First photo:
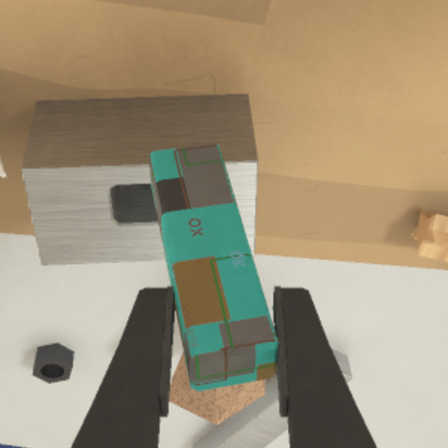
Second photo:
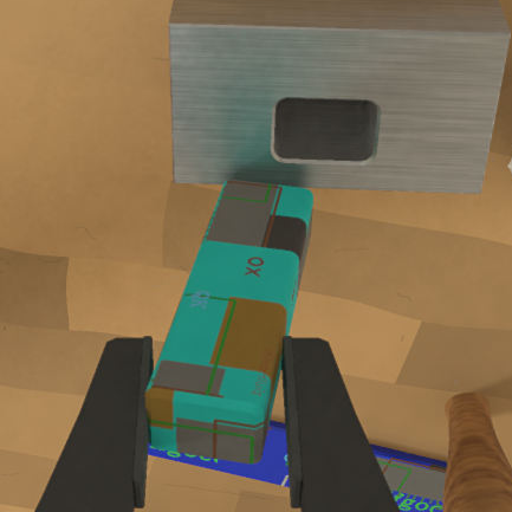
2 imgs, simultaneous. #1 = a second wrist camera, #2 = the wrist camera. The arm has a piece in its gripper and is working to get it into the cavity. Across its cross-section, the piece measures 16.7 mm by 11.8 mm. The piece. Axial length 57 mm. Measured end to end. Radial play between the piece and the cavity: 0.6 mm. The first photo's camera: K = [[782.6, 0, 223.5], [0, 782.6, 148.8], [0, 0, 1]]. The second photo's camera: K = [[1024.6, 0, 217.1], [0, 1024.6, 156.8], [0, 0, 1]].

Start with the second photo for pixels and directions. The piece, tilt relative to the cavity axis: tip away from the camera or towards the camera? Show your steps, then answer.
Tip at [268, 207]
50 mm back along its center line: [212, 398]
If it were straight, that would be at [261, 420]
The difference has a component of 18.2 px towards the camera
At about 4.7 px/mm, that's 18.2 / 4.7 = 3.9 mm
Its rear end leans asin(3.9 / 50) = 4° that way, so its tip points away from the camera
Answer: Away
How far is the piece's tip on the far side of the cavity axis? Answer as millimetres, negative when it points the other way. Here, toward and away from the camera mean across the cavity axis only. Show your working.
The second photo: tip at [268, 207], cavity at [325, 131]
The first photo: tip at [184, 162], cavity at [147, 204]
Let g be the gap along the axis, d the offset away from the second photo's camera, and s the offset to the right in the second photo
s ≈ -10.4 mm
In the second photo it looks 13.5 mm out along the axis: 0.56 g + 0.83 d + 0.04 s = 13.5
In the first photo it looks -10.0 mm out along the axis: 0.68 g - 0.73 d + 0.09 s = -10.0
Solving: g = 2.7 mm, d = 14.9 mm
Answer: 14.9
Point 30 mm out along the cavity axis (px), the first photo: [145, 296]
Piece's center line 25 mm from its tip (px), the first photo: [203, 242]
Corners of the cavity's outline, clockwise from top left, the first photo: [109, 186], [182, 183], [184, 222], [113, 225]
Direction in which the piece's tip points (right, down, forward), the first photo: [-0.20, -0.66, 0.72]
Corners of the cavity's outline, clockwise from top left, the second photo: [275, 99], [379, 102], [372, 163], [273, 160]
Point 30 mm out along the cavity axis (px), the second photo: [330, 240]
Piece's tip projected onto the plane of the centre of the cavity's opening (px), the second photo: [268, 198]
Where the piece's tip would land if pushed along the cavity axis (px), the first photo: [184, 155]
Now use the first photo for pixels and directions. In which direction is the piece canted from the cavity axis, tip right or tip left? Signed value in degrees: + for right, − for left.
-8
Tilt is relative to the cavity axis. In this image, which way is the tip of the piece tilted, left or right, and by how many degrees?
Left, 8 degrees
